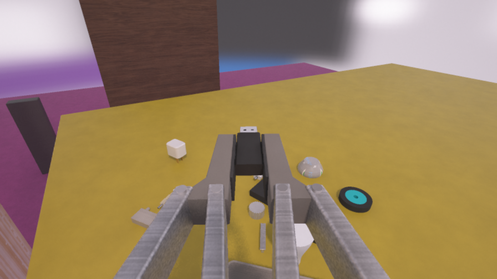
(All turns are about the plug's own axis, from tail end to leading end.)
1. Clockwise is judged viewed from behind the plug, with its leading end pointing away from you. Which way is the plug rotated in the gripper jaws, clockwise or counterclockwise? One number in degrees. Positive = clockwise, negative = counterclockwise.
0
